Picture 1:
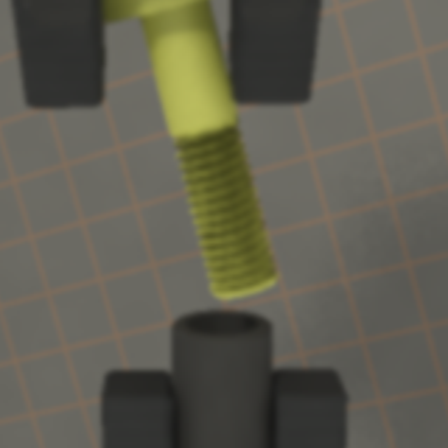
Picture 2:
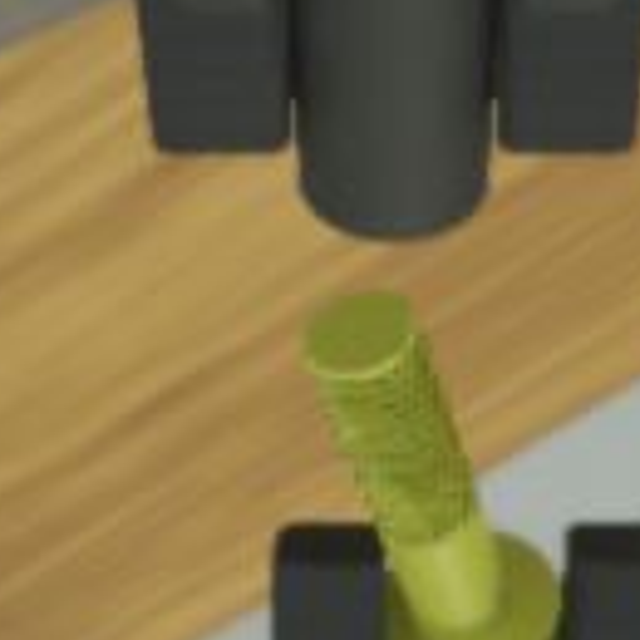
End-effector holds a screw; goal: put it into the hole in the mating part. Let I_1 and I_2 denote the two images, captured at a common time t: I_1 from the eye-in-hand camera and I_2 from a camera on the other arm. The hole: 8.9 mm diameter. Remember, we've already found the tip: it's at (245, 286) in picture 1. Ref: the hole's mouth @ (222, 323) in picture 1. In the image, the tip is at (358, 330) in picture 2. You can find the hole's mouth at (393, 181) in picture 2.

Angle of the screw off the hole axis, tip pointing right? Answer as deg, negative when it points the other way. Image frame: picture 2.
-14.0
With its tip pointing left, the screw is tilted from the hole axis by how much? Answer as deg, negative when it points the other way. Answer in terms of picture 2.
14.0
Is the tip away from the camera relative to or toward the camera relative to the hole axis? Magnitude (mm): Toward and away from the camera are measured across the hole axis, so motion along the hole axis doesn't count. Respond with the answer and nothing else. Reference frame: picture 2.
7.0 mm toward
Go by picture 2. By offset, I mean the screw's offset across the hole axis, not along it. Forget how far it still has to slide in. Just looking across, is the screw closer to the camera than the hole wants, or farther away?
closer
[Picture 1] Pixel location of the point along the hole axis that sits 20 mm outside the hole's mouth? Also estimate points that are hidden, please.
(221, 159)
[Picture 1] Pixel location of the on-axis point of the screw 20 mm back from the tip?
(201, 114)
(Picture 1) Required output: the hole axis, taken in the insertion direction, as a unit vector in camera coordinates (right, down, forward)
[0.02, 0.96, 0.27]
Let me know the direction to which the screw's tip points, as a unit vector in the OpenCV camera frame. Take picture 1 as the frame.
[0.26, 0.93, 0.24]
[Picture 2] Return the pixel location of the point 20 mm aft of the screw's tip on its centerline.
(428, 514)
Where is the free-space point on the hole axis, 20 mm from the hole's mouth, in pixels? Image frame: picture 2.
(393, 388)
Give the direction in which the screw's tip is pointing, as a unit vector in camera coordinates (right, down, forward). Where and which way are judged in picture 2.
[-0.24, -0.63, -0.74]
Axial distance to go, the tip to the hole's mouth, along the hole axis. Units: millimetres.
6.6 mm
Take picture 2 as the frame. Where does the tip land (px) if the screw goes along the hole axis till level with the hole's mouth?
(356, 256)
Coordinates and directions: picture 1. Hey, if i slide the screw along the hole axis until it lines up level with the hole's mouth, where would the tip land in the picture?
(245, 341)
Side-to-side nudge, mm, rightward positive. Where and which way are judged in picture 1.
-2.7 mm
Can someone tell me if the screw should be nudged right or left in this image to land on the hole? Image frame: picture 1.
It should be nudged left.
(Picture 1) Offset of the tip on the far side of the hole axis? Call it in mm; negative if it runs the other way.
-6.9
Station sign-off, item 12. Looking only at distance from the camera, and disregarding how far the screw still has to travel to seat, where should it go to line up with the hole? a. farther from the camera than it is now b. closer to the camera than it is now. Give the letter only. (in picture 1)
a
